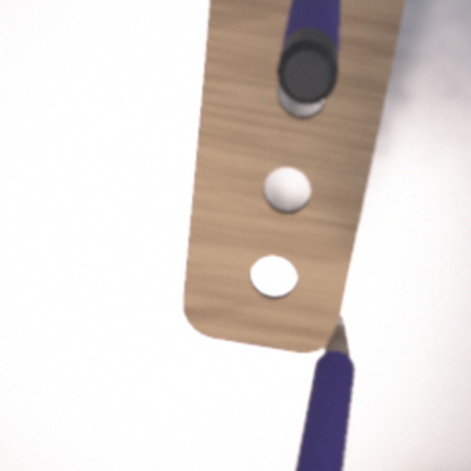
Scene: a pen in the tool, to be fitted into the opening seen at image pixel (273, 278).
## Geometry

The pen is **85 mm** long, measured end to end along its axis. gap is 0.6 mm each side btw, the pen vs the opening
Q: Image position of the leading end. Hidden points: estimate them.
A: (342,317)
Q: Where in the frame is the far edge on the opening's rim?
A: (272,299)
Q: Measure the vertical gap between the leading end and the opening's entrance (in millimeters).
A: 13.0 mm
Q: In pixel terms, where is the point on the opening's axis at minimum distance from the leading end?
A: (269,308)
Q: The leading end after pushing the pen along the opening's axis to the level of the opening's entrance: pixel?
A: (343,287)
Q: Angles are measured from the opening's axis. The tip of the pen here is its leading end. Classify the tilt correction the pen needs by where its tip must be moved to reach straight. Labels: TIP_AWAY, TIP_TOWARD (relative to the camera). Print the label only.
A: TIP_AWAY
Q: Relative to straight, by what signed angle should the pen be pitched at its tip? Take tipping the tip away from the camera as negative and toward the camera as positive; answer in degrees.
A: -4°
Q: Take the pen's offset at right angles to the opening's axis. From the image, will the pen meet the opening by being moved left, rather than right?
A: Yes
